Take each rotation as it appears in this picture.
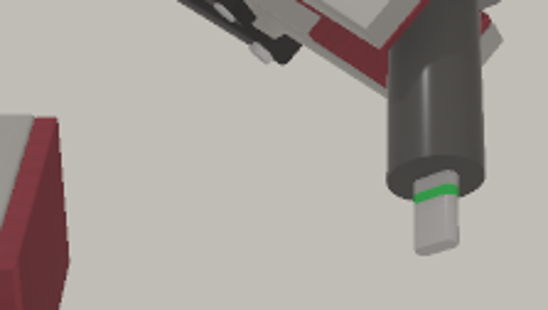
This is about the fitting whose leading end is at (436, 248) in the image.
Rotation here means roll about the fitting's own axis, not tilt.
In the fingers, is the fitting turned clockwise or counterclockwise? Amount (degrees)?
16° counterclockwise
